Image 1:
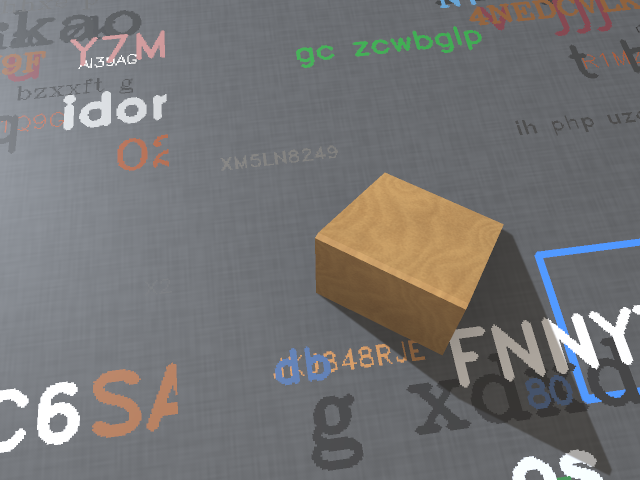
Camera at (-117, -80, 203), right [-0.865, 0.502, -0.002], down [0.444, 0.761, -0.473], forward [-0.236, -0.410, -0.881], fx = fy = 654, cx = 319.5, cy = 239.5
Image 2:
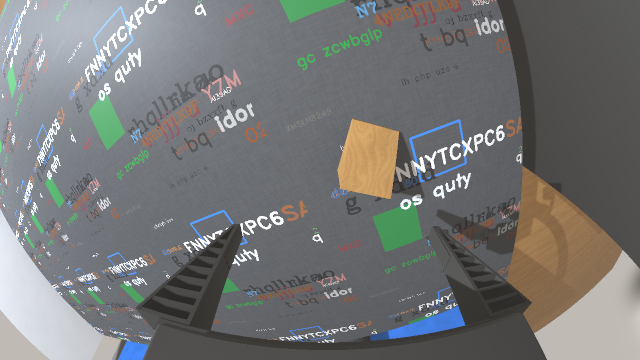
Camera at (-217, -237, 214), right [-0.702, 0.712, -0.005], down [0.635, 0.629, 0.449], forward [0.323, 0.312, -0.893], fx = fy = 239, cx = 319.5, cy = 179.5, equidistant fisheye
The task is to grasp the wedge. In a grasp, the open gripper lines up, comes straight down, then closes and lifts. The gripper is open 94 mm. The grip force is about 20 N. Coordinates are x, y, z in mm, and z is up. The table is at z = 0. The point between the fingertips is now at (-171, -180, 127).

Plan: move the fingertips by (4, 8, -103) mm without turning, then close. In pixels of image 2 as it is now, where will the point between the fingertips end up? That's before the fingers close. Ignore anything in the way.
(333, 165)

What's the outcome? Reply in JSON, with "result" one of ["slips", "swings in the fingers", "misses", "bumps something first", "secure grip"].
{"result": "bumps something first"}
